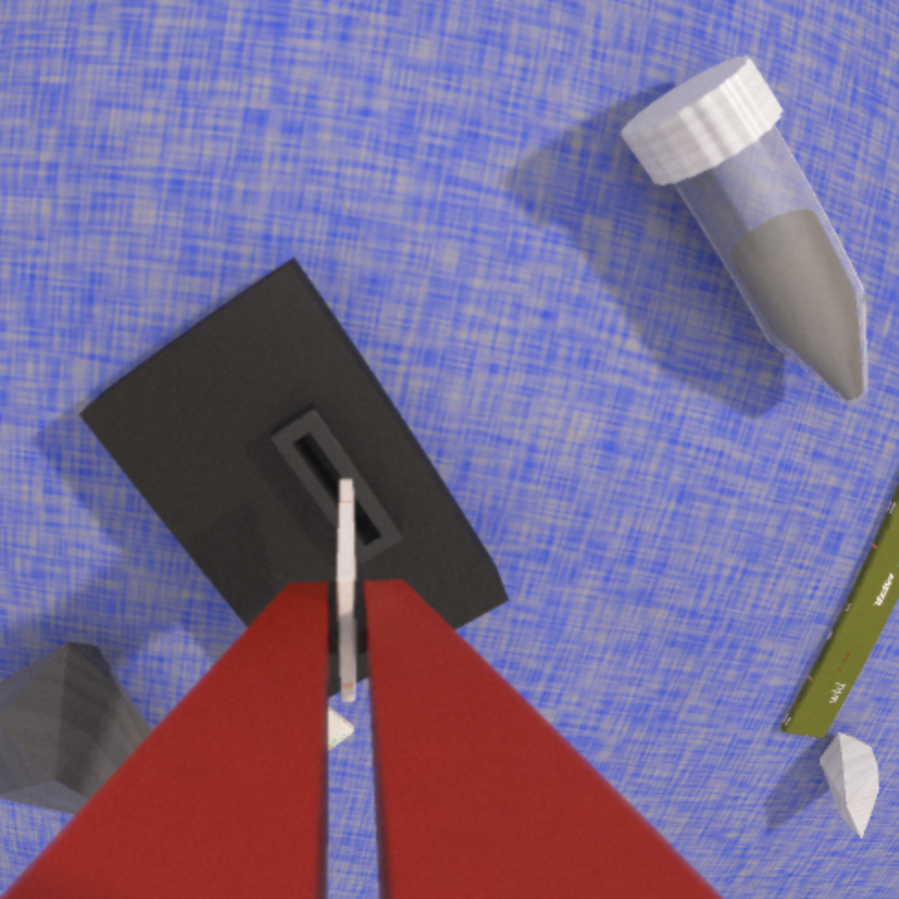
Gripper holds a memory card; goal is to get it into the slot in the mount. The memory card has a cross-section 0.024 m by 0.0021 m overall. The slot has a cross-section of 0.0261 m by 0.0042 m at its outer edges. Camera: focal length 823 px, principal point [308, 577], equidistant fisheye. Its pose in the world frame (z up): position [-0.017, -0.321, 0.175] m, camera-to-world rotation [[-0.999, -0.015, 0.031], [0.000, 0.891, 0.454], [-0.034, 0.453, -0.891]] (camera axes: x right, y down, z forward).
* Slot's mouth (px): [338, 490]
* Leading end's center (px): [348, 537]
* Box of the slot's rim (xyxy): [291, 431, 382, 546]
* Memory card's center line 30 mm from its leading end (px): [346, 636]
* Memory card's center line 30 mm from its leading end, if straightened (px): [350, 617]
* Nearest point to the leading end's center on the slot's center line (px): [338, 513]
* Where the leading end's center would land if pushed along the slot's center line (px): [347, 513]
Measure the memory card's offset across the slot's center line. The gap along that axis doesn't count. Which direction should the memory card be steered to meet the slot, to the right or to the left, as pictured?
It should be steered to the left.
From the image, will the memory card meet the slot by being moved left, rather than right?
Yes
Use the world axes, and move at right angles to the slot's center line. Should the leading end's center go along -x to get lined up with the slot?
No
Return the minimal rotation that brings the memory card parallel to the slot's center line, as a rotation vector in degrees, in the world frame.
[7, -1, 0]
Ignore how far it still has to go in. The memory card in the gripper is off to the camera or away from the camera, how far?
Away from the camera, 4.8 mm.
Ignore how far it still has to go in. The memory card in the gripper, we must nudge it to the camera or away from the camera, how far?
To the camera, 4.8 mm.
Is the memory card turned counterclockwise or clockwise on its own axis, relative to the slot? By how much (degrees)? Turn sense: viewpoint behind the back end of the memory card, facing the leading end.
Clockwise, 31 degrees
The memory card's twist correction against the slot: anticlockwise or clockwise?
The twist correction is anticlockwise.
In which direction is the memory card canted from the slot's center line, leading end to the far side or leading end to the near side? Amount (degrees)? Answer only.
Near side, 7 degrees
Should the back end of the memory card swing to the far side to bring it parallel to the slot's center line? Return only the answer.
No
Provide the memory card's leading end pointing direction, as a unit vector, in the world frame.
[-0.02, -0.12, -0.99]
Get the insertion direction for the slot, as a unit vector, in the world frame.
[0.00, 0.00, -1.00]
